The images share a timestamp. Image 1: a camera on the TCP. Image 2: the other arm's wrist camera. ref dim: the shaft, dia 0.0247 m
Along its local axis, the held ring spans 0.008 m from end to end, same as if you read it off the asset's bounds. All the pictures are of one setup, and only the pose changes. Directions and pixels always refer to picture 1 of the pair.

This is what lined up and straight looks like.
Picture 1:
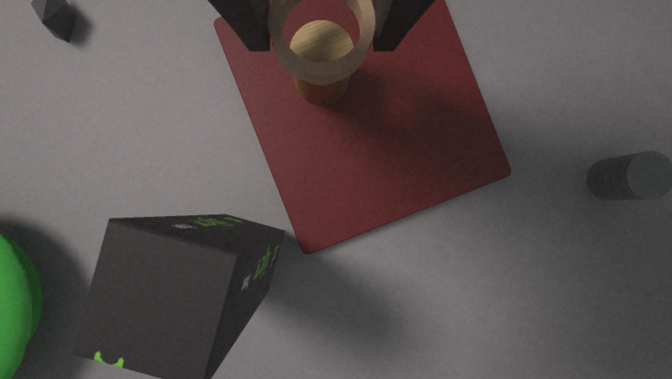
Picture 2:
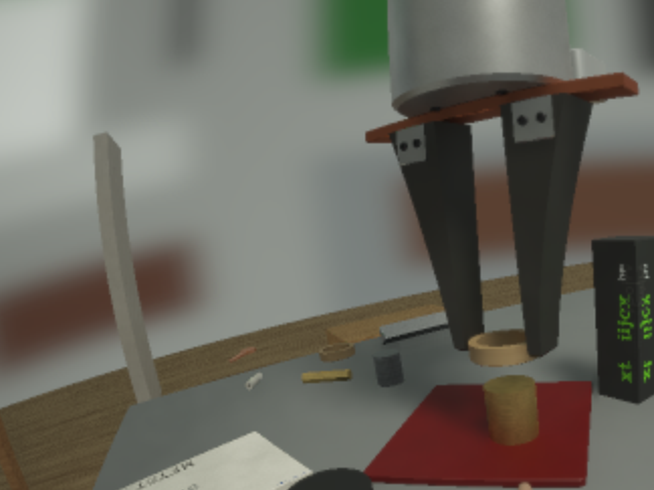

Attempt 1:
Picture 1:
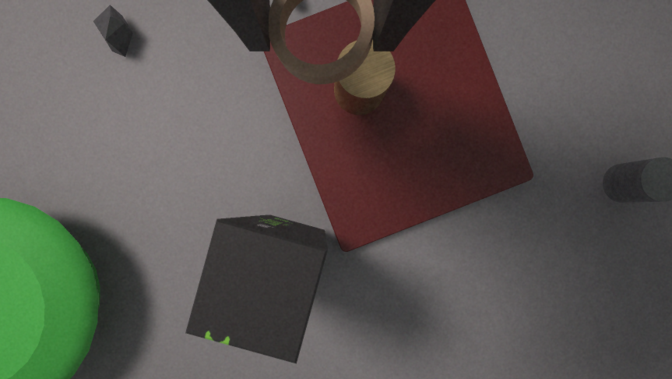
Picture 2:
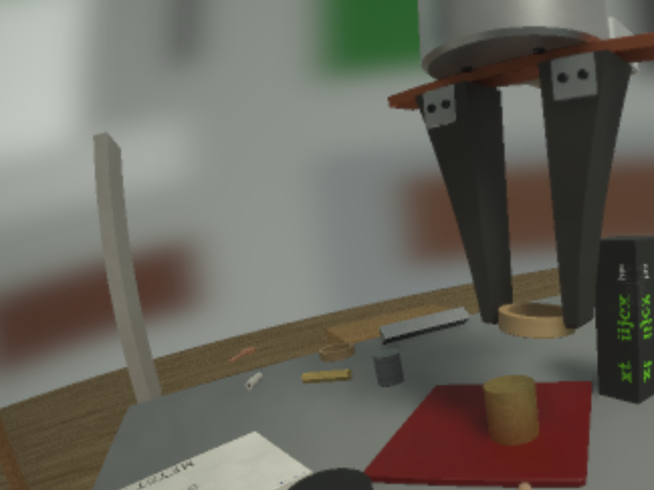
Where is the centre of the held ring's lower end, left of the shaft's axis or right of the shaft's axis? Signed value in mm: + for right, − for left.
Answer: -17.9

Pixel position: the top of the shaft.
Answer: [365, 68]

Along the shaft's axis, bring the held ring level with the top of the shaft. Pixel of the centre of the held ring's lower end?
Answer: [322, 67]

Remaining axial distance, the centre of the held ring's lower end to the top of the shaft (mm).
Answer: 28.2 mm

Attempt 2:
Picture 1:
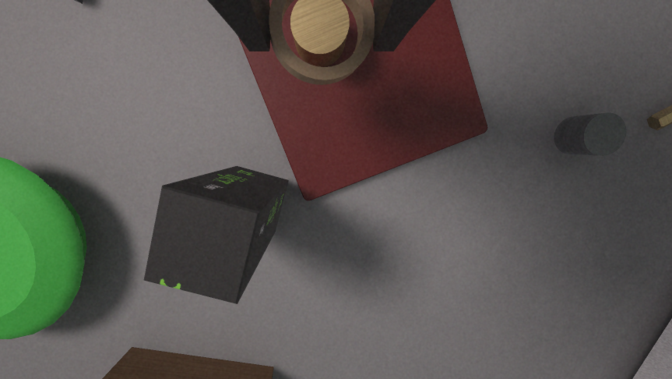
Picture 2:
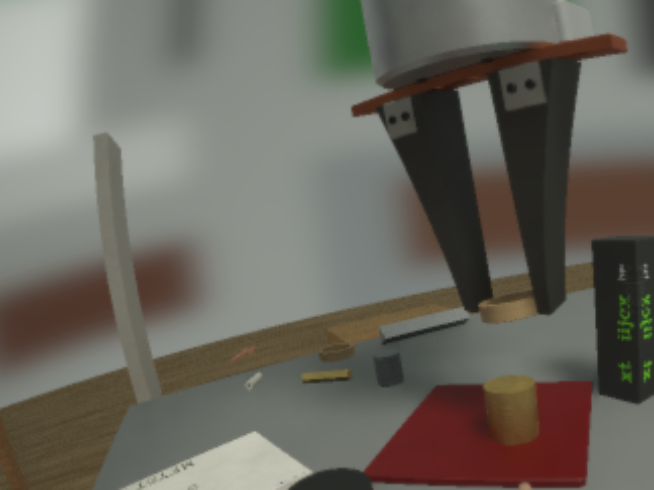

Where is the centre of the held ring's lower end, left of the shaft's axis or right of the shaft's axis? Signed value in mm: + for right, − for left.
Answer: 0.0

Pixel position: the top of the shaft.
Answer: [319, 22]

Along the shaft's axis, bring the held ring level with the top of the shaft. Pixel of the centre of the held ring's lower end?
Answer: [320, 55]

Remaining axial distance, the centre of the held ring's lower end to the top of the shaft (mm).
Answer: 31.2 mm
